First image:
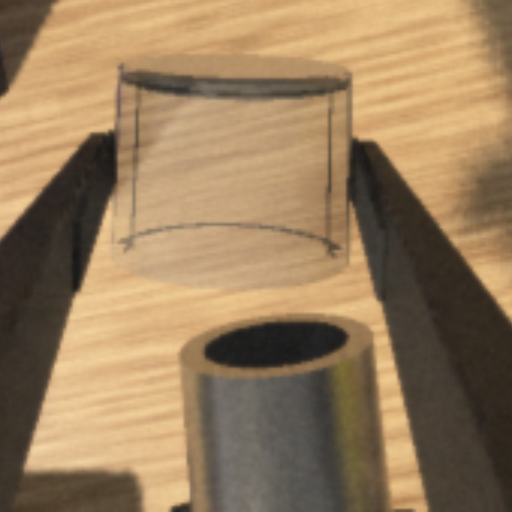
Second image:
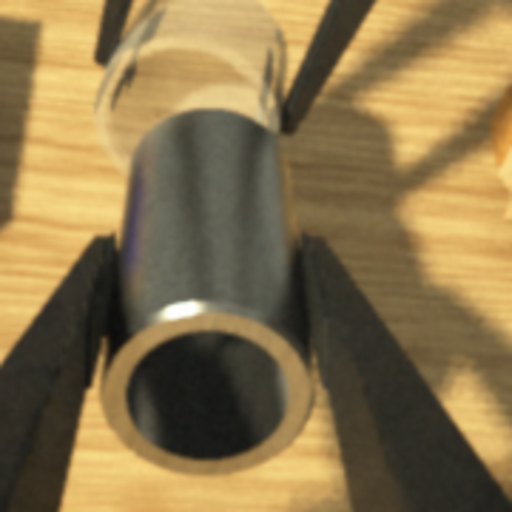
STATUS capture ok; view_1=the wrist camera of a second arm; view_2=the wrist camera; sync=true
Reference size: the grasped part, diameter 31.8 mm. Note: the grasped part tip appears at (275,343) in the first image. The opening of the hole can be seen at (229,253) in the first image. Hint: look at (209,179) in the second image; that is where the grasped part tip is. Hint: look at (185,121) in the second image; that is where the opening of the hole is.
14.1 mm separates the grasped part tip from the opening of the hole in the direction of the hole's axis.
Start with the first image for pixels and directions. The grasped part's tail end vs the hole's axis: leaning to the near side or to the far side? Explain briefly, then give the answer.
Leading end at (275,343)
20 mm back along its center line: (288,477)
If it were straight, that would be at (272,475)
The difference has a component of 2.5 px to the near side
At about 2.99 px/mm, that's 2.5 / 2.99 = 0.8 mm
Its tail end leans asin(0.8 / 20) = 2° that way, so its leading end points to the far side
Final answer: Near side
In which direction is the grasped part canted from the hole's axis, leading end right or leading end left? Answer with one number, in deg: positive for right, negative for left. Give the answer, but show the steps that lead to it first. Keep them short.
Leading end at (275,343)
20 mm back along its center line: (288,477)
If it were straight, that would be at (272,475)
The difference has a component of 16.3 px right
At about 6.26 px/mm, that's 16.3 / 6.26 = 2.6 mm
Its tail end leans asin(2.6 / 20) = 7° that way, so its leading end points left
Final answer: -7
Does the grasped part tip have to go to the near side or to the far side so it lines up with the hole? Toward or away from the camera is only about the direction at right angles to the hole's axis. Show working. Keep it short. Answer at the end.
The first image: leading end at (275,343), hole at (229,253)
The second image: leading end at (209,179), hole at (185,121)
Let g be the gap along the axis, d the offset away from the first image's camera, and s the offset to the right in the first image
s ≈ 7.9 mm
In the first image it looks 13.3 mm out along the axis: 0.97 g - 0.26 d + 0.01 s = 13.3
In the second image it looks 9.1 mm out along the axis: 0.53 g + 0.85 d + 0.03 s = 9.1
Solving: g = 14.1 mm, d = 1.7 mm
Final answer: Near side
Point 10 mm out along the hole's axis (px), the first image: (227,317)
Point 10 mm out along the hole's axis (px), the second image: (177,147)
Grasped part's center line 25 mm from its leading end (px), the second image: (208,262)
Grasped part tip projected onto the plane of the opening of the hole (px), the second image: (218,140)
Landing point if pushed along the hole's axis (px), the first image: (278,251)
